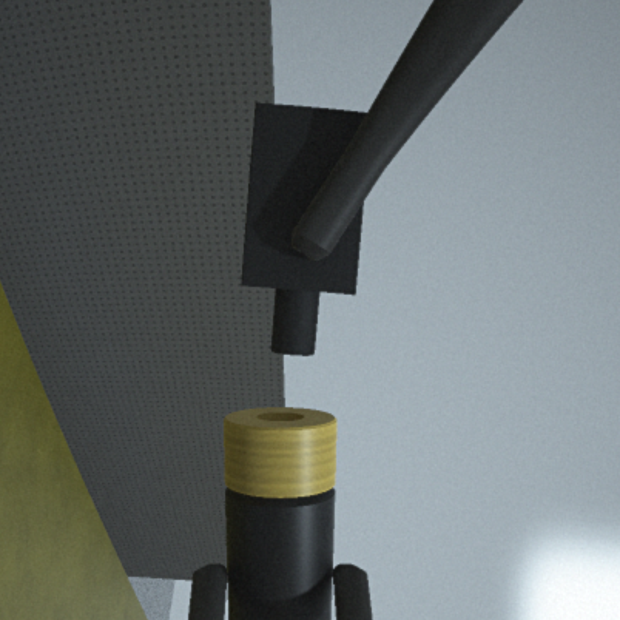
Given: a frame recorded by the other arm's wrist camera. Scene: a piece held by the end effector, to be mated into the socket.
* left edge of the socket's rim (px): [256, 416]
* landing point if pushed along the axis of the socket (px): [292, 419]
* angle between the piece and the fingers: 27 degrees
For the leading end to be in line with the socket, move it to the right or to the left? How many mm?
left, 2.0 mm
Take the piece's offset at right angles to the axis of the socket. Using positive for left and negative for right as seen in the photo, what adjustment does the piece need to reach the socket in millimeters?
+2.0 mm
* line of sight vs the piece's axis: 84 degrees
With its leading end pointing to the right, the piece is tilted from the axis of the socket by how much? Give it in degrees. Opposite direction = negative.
-4
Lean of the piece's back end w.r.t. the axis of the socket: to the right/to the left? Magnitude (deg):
right, 4 degrees
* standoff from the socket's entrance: 11.3 mm
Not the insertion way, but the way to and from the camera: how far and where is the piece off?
2.6 mm too close to the camera
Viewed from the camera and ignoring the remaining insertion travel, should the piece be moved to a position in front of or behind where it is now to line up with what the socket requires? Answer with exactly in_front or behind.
behind
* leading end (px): [292, 353]
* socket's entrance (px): [280, 416]
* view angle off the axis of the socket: 79 degrees
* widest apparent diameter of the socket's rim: 48 px
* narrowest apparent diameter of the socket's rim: 9 px
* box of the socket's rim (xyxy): [256, 412, 304, 421]
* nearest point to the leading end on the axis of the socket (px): [280, 351]
